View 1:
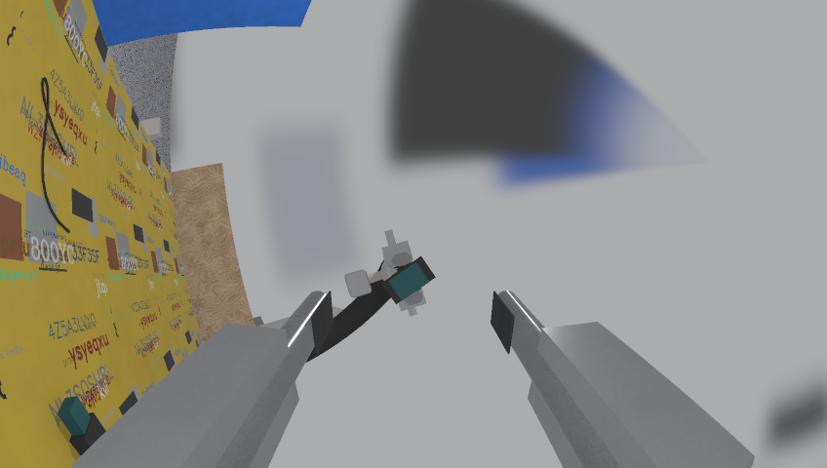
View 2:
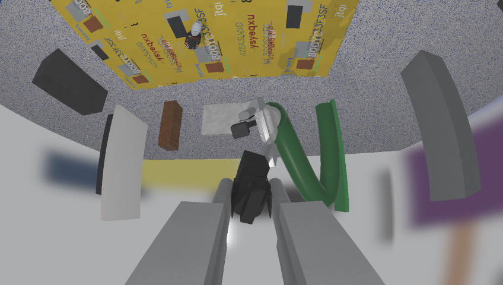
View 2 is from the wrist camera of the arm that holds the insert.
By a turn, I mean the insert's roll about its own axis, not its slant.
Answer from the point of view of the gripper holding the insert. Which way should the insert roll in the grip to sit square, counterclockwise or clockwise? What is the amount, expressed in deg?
counterclockwise, 18°
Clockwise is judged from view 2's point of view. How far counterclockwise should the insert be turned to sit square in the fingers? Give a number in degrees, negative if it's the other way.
18
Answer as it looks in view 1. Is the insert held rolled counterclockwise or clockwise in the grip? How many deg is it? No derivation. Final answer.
counterclockwise, 18°
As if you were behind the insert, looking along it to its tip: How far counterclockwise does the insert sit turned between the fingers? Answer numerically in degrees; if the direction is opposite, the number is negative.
-18
